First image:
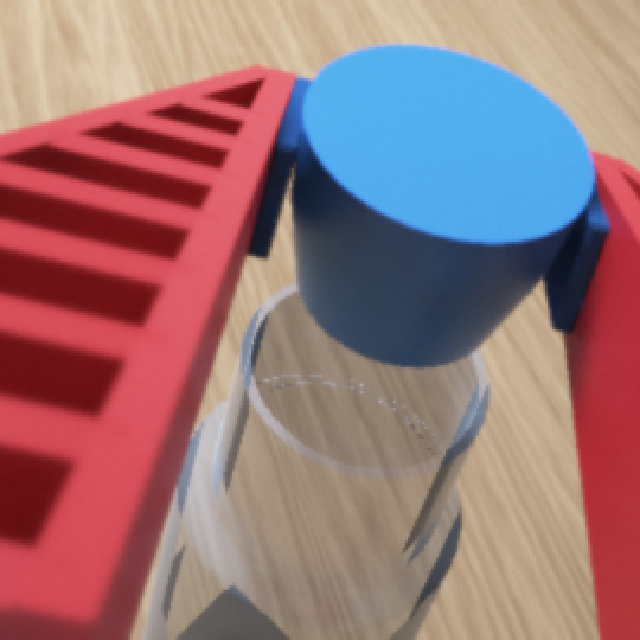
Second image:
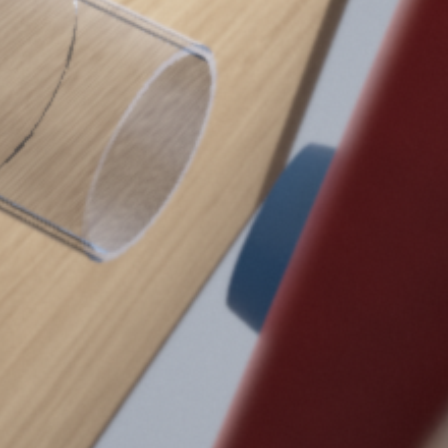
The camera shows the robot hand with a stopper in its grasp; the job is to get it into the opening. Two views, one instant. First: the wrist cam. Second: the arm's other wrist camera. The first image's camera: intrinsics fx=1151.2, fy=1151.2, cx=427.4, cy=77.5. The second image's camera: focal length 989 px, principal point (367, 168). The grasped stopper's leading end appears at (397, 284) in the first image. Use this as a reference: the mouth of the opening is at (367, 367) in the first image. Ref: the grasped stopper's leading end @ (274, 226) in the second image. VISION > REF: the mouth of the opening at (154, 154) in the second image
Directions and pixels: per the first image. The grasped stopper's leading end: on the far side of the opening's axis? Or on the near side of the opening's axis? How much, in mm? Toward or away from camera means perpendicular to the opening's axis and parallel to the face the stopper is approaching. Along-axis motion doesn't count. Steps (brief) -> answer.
The first image: leading end at (397, 284), opening at (367, 367)
The second image: leading end at (274, 226), opening at (154, 154)
Let g be the gap along the axis, d the offset away from the first image's camera, and s the offset to the right in the first image
s ≈ 0.2 mm
In the first image it looks 9.9 mm out along the axis: 0.66 g + 0.75 d = 9.9
In the second image it looks 17.8 mm out along the axis: 0.94 g + 0.32 d + 0.08 s = 17.8
Solving: g = 20.6 mm, d = -4.9 mm
So: near side, 4.9 mm
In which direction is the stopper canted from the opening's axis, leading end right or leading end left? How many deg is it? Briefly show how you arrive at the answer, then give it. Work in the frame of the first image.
Leading end at (397, 284)
20 mm back along its center line: (443, 155)
If it were straight, that would be at (443, 155)
The difference has a component of 0.0 px right
At about 9.4 px/mm, that's 0.0 / 9.4 = 0.0 mm
Its tail end leans asin(0.0 / 20) = 0° that way
So: 0°
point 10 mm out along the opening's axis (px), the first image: (385, 315)
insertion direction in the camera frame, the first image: [-0.26, 0.79, 0.56]
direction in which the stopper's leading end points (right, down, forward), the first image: [-0.26, 0.79, 0.56]
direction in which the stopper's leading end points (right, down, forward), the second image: [-0.89, -0.43, 0.14]
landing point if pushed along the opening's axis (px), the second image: (138, 157)
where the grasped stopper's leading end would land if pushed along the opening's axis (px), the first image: (358, 395)
